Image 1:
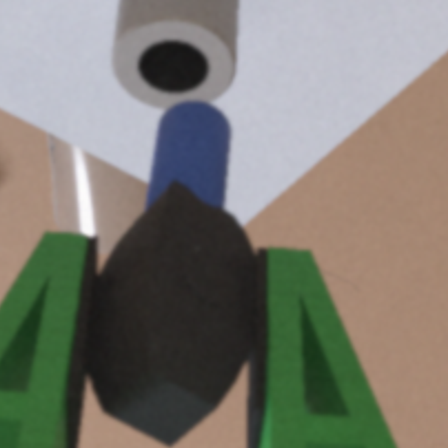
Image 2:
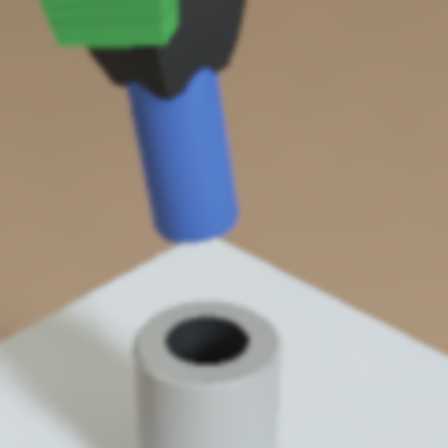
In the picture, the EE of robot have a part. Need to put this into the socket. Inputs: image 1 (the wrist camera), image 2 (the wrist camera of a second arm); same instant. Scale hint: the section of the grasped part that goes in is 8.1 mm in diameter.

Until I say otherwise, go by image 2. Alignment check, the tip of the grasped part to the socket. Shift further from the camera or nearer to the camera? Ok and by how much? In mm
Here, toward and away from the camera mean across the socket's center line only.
3.2 mm nearer
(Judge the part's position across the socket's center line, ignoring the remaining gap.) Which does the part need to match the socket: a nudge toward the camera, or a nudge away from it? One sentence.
It needs a nudge toward the camera.
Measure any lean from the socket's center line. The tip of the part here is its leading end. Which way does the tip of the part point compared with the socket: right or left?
Right
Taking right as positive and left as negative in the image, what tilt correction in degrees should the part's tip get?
-8.3°
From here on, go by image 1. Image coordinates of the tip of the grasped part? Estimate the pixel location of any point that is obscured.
[194, 129]
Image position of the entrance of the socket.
[173, 67]
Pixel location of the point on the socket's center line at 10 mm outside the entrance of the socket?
[168, 128]
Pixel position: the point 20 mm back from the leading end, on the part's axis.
[179, 250]
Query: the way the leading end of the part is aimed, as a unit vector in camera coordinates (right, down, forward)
[0.11, -0.69, 0.72]
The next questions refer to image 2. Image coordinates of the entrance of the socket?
[207, 340]
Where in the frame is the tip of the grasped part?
[196, 222]
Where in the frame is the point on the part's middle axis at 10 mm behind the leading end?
[180, 127]
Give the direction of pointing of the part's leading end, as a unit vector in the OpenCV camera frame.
[0.18, 0.79, 0.59]
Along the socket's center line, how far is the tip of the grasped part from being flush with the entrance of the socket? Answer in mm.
11.5 mm
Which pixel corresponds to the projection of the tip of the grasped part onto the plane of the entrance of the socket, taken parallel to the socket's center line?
[197, 321]
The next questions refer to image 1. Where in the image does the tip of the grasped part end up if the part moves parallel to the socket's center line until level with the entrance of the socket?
[199, 58]
